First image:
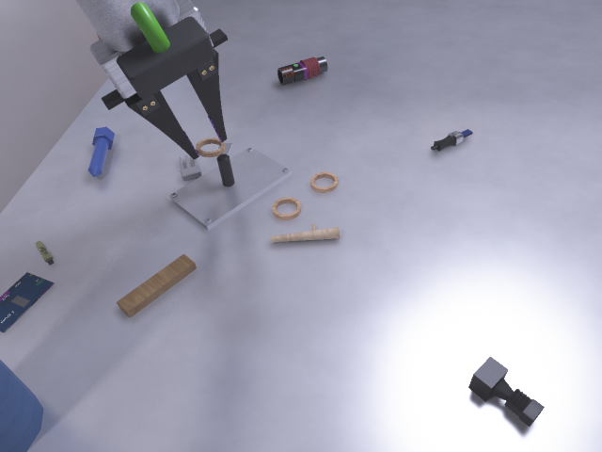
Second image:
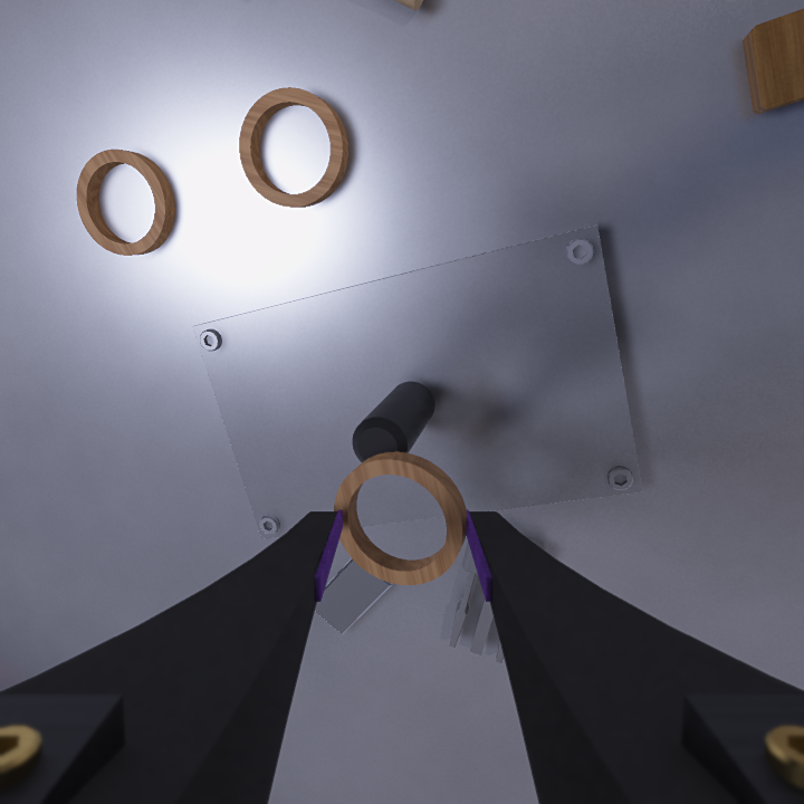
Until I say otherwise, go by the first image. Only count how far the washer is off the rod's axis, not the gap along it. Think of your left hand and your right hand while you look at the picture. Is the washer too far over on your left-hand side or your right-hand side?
It's too far over on the left-hand side.
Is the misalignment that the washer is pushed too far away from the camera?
Yes
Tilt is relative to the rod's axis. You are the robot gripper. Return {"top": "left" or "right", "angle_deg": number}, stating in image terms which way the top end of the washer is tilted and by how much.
{"top": "right", "angle_deg": 5.2}
